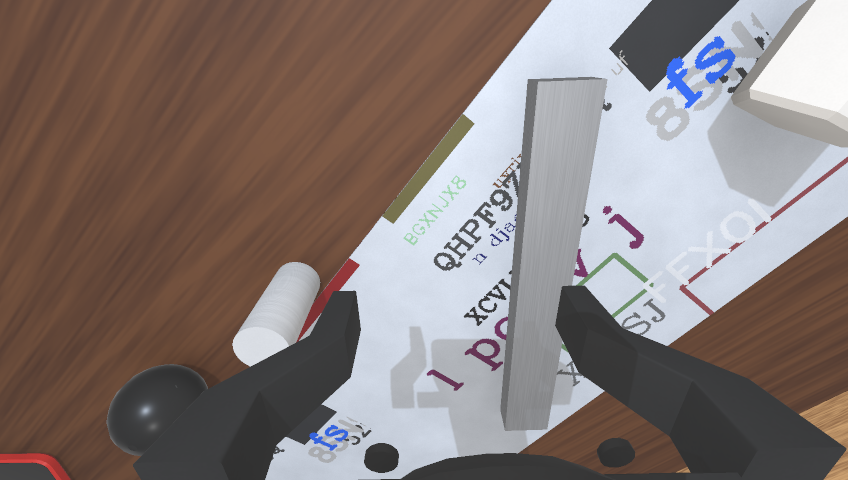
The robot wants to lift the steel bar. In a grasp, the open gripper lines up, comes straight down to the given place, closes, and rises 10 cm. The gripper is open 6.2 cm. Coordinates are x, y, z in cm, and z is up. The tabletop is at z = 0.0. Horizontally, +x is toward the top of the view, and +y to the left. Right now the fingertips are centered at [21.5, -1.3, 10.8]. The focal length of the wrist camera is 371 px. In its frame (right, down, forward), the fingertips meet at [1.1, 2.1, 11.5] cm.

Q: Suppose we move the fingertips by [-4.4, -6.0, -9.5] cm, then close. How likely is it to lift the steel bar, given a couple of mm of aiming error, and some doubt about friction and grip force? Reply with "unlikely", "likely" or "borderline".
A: borderline

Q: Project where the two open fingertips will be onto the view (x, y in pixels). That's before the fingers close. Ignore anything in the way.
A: [489, 271] and [593, 268]
